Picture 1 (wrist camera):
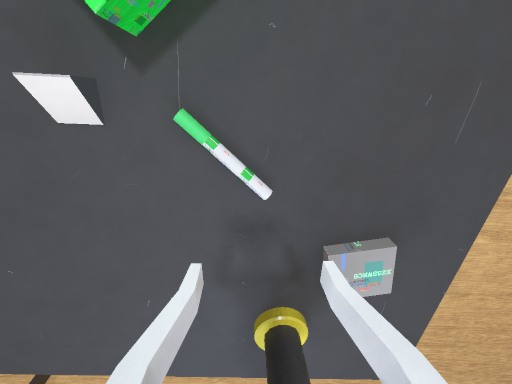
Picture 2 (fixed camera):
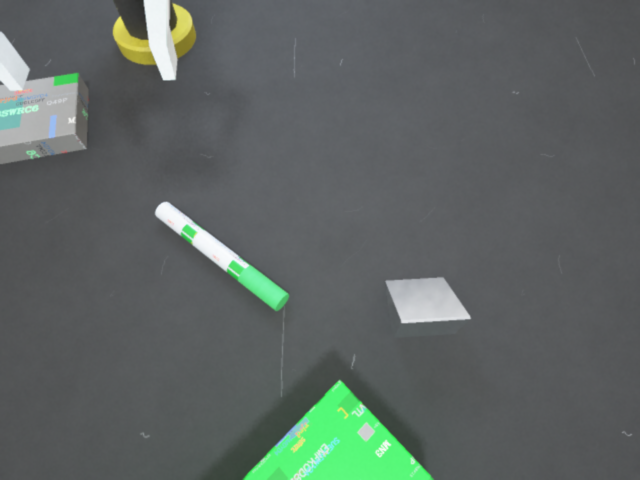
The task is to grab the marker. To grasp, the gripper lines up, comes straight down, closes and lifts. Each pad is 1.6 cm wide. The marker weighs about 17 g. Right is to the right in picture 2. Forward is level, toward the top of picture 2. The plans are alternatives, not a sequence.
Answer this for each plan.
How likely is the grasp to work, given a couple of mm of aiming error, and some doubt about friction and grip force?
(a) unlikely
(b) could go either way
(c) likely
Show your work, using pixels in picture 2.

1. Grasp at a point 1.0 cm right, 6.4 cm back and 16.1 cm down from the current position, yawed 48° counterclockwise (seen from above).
Open fingertips: [150, 330] and [215, 261]
Their height above the table: 0.3 cm
Way in: a finger hits the marker at [222, 253].
Answer: a

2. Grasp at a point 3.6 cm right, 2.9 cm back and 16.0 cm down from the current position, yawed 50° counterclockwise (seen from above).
Open fingertips: [190, 287] and [247, 223]
Their height above the table: 0.4 cm
Way in: clear.
The fingers overlap it by 1.2 cm from their tips.
Width at the pads: 1.6 cm
Once gripped, the pads press on it head-on.
Weight: about 17 g
Center of mass: [219, 253], 0.1 cm horizontally from the middle of where it's gripped
The pads can hold that.
Answer: c

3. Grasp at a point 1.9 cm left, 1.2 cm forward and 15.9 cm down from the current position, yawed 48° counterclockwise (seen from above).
Open fingertips: [132, 242] and [192, 186]
Their height above the table: 0.5 cm
Way in: clear.
The fingers overlap it by 1.1 cm from their tips.
Width at the pads: 1.5 cm
Once gripped, the pads press on it head-on.
Weight: about 17 g
Center of mass: [219, 253], 6.7 cm horizontally from the middle of where it's gripped
The pads can hold that.
Answer: c

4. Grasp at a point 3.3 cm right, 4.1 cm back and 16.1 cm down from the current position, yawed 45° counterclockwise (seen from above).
Open fingertips: [182, 300] and [246, 238]
Their height above the table: 0.3 cm
Way in: clear.
The fingers overlap it by 1.3 cm from their tips.
Width at the pads: 1.6 cm
Once gripped, the pads press on it head-on.
Weight: about 17 g
Center of mass: [219, 253], 0.5 cm horizontally from the middle of where it's gripped
The pads can hold that.
Answer: c

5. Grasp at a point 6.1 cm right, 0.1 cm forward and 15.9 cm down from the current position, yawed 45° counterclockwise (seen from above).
Open fingertips: [222, 251] and [280, 197]
Their height above the table: 0.6 cm
Way in: a finger hits the marker at [223, 254].
Answer: a

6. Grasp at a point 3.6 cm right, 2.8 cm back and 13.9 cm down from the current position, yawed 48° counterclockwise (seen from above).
Open fingertips: [182, 275] and [245, 211]
Their height above the table: 2.5 cm
Way in: clear.
Between the pads: nothing. They close 0.9 cm short of it.
Answer: a
